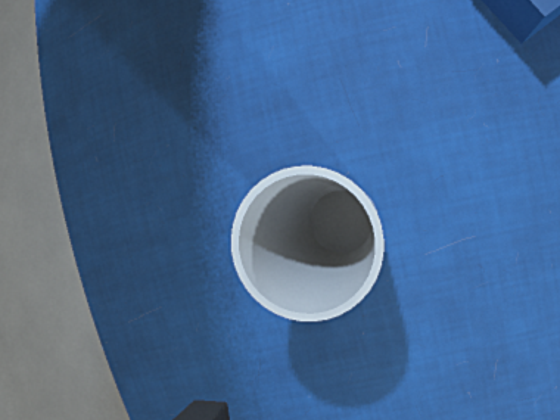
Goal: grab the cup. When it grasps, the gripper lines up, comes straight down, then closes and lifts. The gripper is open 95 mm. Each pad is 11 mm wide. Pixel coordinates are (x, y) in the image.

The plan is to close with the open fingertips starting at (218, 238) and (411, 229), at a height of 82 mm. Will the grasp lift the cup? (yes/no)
yes
